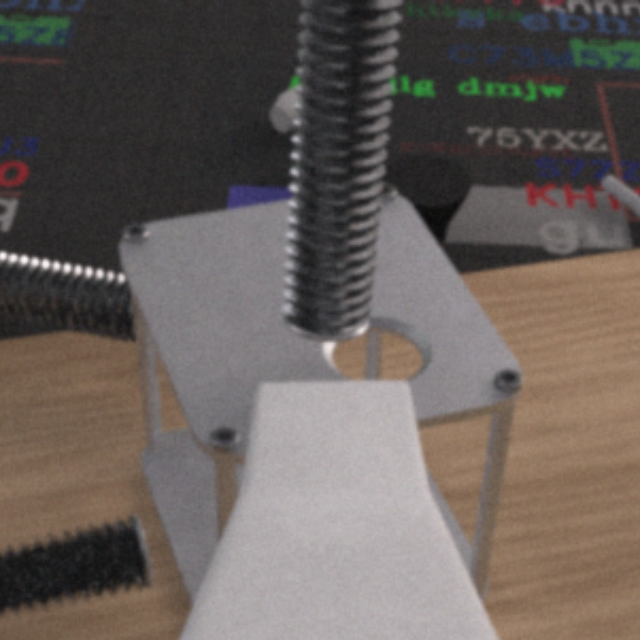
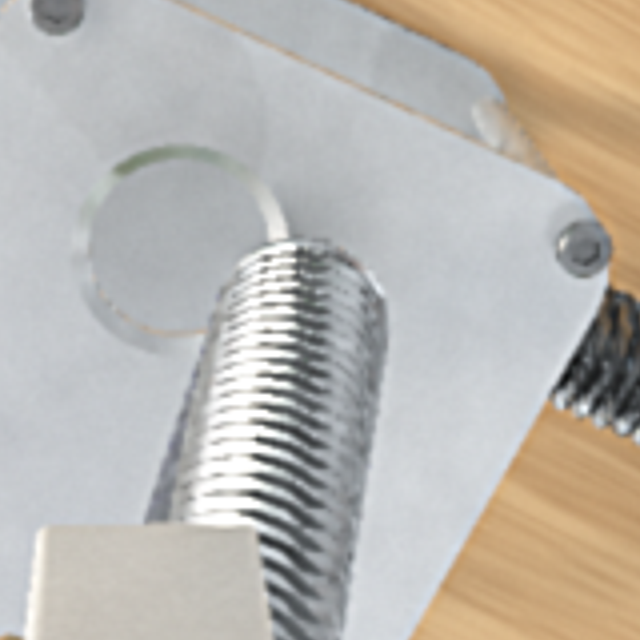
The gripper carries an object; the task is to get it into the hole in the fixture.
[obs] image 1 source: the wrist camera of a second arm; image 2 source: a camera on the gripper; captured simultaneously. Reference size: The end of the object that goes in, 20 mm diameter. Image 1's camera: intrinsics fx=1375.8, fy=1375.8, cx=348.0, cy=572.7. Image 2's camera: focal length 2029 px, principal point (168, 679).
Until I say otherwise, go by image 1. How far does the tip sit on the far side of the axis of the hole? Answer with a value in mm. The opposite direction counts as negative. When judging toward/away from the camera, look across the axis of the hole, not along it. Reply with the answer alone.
-7.2

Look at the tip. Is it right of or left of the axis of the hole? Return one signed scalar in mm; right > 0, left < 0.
-12.2

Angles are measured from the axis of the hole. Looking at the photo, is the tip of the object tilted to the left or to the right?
To the left.

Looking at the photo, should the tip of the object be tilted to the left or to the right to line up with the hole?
To the right.

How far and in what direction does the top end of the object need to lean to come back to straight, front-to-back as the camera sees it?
11° toward the camera
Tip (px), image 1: (325, 323)
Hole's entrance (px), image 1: (377, 350)
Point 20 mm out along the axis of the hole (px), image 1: (382, 278)
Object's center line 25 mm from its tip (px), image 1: (334, 216)
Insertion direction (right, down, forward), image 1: [-0.04, 0.67, 0.74]
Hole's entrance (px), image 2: (179, 253)
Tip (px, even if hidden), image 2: (303, 316)
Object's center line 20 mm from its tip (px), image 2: (284, 394)
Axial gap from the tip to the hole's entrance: 12.4 mm
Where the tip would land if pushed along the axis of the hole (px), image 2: (295, 283)
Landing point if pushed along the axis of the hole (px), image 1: (324, 367)
